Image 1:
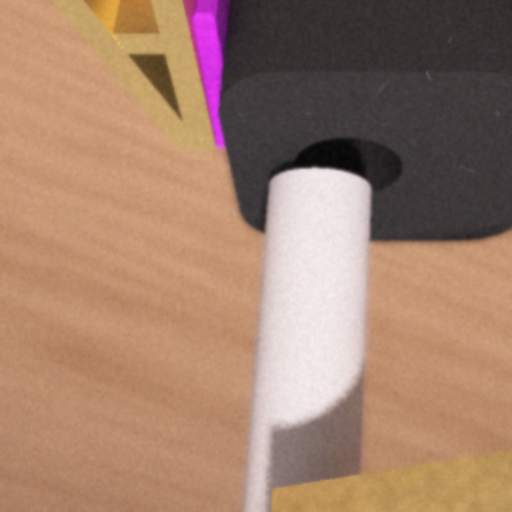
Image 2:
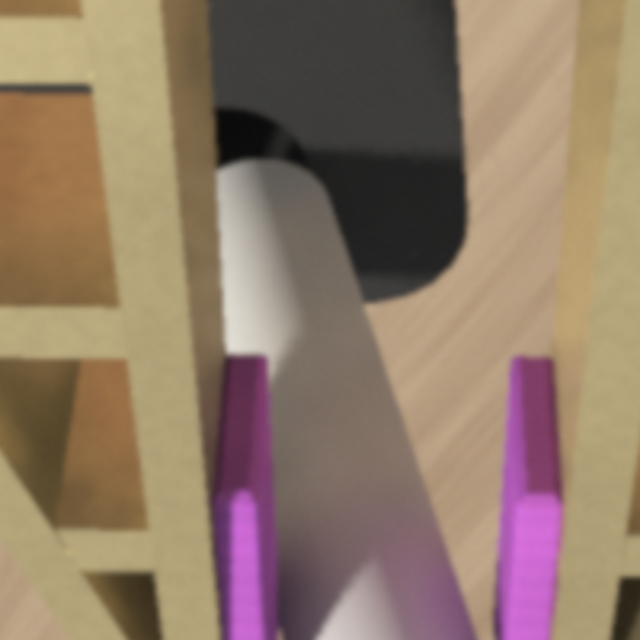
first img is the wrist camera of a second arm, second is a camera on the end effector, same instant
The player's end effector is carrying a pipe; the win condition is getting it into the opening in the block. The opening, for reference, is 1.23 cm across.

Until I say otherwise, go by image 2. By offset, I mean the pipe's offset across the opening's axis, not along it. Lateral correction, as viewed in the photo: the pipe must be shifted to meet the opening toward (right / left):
Left
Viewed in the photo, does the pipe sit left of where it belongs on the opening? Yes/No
No
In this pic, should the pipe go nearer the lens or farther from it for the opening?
Nearer
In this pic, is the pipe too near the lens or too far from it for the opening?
Too far
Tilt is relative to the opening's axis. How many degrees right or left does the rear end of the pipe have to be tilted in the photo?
10.2° left.
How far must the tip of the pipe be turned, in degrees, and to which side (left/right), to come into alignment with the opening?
10.2 degrees, right
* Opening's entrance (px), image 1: (347, 167)
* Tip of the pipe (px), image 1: (320, 187)
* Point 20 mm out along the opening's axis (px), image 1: (344, 335)
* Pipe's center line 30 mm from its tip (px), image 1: (303, 468)
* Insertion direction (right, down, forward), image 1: [0.00, -0.80, 0.60]
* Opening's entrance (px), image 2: (225, 177)
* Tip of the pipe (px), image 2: (253, 223)
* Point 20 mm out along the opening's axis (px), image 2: (226, 364)
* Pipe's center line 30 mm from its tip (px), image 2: (342, 518)
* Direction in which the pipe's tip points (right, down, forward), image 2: [-0.23, -0.74, 0.64]
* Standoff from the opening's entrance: 0.002 m
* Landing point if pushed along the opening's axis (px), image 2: (253, 209)
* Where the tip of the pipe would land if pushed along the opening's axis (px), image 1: (320, 175)
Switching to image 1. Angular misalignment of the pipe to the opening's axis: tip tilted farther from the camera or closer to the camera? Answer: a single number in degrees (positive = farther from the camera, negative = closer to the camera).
-10.2
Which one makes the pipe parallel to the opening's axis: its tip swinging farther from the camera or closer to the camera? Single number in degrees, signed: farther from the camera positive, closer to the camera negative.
10.2
